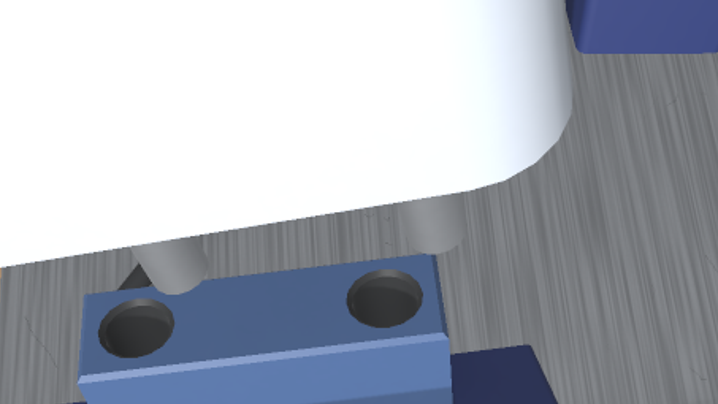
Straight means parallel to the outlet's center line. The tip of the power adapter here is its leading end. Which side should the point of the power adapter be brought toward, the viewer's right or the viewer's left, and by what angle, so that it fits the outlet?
The viewer's left, 8°
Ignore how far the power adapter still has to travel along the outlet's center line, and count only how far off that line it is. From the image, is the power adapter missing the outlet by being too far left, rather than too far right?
No
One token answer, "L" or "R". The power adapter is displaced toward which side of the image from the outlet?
R
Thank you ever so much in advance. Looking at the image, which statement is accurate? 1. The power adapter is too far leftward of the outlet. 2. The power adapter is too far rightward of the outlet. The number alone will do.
2
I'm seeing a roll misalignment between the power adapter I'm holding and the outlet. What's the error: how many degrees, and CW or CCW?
4° CW
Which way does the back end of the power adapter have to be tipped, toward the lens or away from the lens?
Away from the lens
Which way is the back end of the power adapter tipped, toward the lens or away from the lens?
Toward the lens
